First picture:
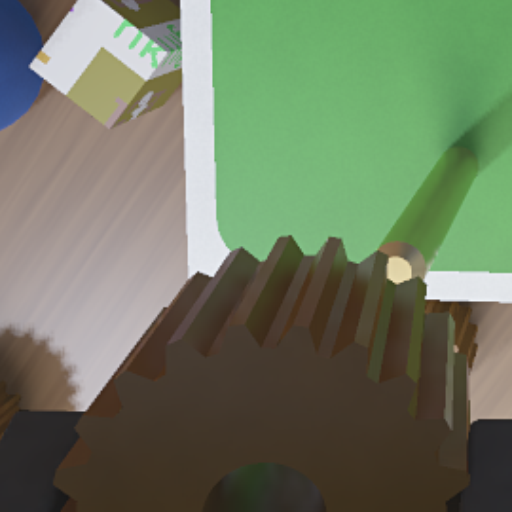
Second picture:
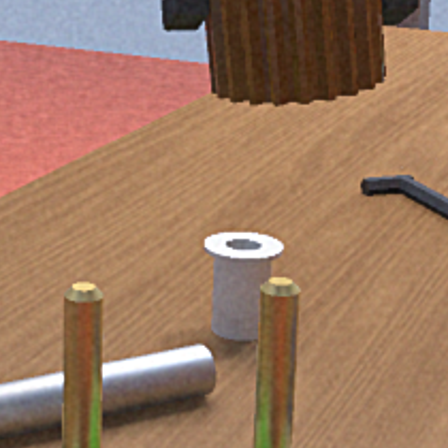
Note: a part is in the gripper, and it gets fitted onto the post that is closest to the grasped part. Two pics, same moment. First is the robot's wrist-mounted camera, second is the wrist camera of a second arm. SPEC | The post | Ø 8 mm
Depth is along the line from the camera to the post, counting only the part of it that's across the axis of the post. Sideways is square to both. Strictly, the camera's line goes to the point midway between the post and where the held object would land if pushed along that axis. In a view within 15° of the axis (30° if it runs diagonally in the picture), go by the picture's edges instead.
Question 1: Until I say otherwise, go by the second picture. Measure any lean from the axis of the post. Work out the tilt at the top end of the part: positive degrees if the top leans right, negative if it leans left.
-7.3°
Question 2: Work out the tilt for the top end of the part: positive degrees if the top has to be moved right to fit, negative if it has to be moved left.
+7.3°
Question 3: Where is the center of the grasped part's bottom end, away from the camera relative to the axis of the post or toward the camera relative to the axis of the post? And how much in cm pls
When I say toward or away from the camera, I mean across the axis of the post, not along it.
0.12 cm toward
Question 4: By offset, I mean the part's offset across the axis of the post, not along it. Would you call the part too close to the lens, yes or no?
Yes
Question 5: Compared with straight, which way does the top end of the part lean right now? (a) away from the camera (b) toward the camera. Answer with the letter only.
b
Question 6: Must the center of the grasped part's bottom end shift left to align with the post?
yes
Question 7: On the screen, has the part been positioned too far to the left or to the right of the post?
It has been positioned too far to the right.
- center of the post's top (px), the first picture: (395, 272)
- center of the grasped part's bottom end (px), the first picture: (306, 392)
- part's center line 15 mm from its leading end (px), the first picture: (281, 468)
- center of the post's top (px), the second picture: (280, 281)
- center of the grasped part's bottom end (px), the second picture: (297, 82)
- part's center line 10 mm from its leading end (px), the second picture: (293, 32)
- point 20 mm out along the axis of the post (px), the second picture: (285, 185)
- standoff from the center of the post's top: 4.12 cm
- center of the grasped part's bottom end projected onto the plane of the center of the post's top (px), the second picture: (287, 283)
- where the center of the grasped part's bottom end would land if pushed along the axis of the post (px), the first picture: (388, 262)
